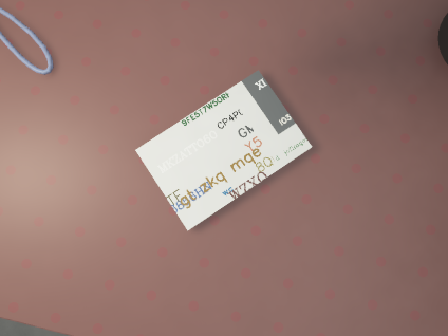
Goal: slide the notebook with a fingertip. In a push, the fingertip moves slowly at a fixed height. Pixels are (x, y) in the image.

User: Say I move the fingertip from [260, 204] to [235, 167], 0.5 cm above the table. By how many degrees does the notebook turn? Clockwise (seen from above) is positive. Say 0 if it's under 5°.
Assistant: 0
